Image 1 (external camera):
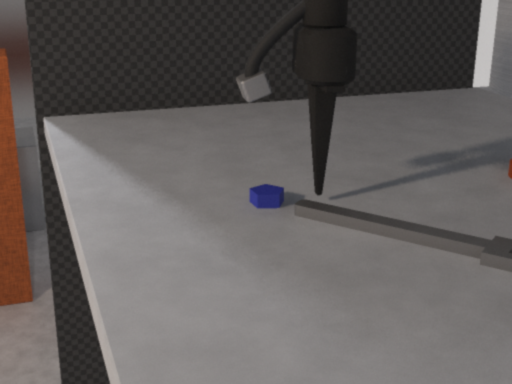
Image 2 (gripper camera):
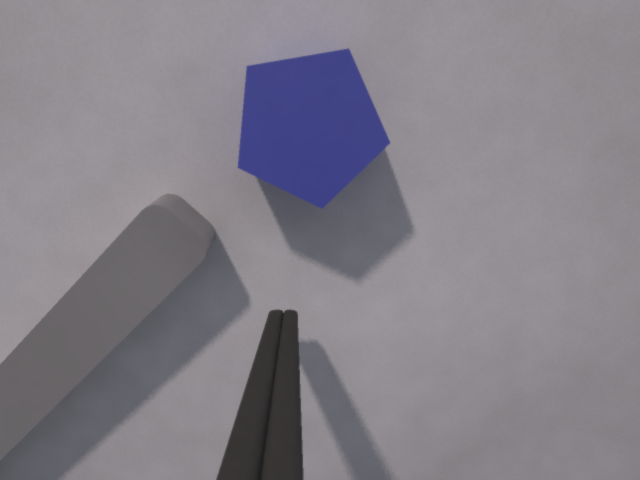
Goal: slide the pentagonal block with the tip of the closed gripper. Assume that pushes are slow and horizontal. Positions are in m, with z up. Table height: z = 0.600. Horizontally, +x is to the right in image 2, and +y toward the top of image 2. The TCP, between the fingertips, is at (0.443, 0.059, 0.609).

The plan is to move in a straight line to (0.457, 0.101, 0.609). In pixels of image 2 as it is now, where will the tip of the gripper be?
(327, 180)

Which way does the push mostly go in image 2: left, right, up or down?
up

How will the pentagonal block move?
It slides, and turns counterclockwise by about 15° (seen from above).
